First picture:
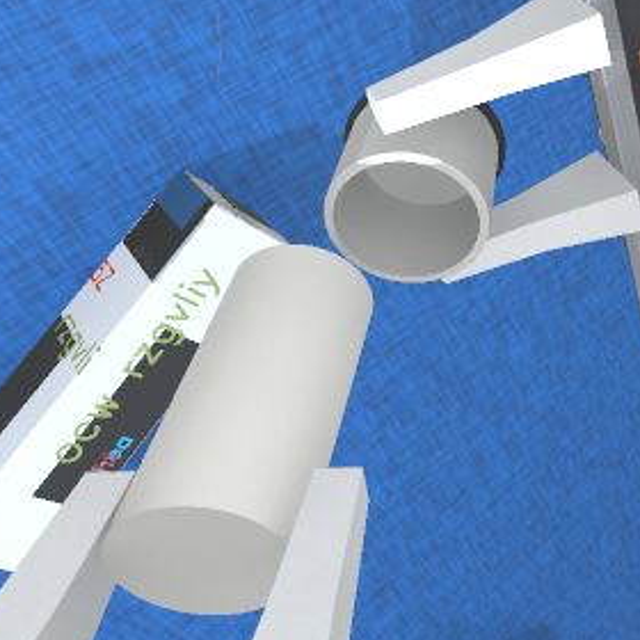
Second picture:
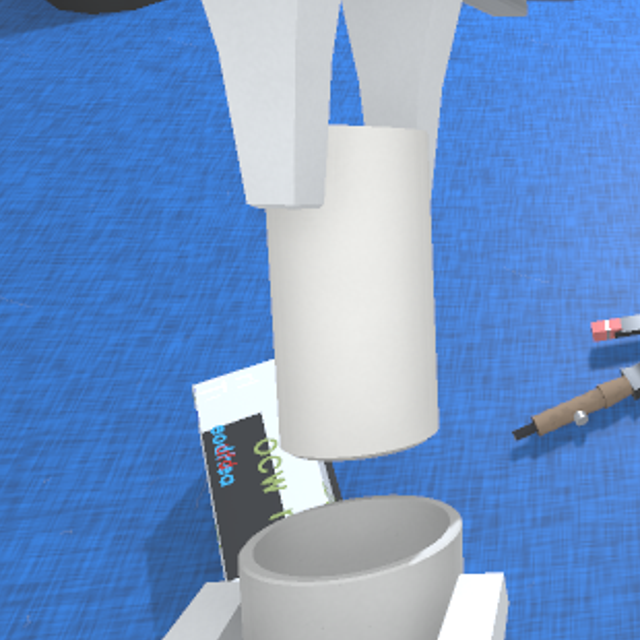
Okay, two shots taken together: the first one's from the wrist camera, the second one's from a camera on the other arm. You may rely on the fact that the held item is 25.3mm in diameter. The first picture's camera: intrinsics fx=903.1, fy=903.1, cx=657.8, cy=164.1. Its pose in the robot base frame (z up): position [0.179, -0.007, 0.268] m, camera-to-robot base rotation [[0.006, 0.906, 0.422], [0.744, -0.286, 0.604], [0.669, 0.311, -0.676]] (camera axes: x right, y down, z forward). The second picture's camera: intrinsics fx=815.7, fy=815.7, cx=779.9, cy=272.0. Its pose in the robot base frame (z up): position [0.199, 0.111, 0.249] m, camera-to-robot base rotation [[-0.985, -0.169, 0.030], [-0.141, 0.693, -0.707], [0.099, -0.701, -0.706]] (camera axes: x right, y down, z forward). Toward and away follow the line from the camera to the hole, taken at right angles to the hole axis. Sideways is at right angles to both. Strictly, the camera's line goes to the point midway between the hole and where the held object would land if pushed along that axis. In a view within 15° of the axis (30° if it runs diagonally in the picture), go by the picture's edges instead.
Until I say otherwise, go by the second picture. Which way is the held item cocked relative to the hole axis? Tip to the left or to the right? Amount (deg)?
0.2° right
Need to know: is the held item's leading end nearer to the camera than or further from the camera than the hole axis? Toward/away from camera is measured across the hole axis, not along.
Further
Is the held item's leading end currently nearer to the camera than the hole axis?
No
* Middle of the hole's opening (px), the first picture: [407, 221]
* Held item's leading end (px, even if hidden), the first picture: [304, 293]
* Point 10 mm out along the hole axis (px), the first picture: [399, 254]
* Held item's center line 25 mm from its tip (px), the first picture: [265, 396]
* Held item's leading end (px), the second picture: [362, 439]
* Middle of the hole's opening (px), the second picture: [356, 533]
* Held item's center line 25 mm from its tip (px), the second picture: [356, 301]
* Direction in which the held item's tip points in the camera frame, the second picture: [-0.01, 0.99, 0.11]
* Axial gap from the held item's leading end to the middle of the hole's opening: 8.3 mm
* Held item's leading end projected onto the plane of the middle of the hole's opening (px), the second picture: [364, 484]
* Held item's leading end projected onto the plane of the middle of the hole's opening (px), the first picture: [315, 265]
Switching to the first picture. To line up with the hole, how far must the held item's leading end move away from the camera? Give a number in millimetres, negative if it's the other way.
-16.1
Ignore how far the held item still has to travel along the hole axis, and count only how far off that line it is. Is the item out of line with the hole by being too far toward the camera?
No
